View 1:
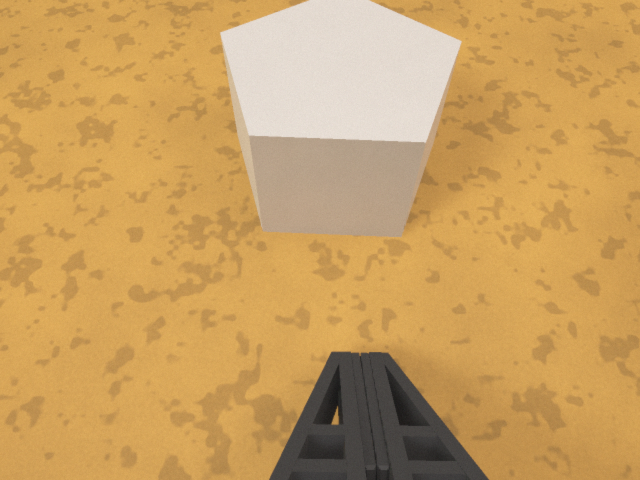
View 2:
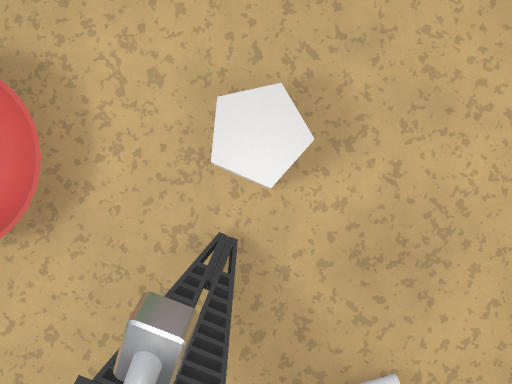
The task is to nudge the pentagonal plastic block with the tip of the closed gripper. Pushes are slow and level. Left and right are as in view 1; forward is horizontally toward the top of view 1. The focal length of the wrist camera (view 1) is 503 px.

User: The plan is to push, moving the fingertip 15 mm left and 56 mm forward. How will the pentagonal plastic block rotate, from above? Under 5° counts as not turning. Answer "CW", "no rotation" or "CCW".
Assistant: CW
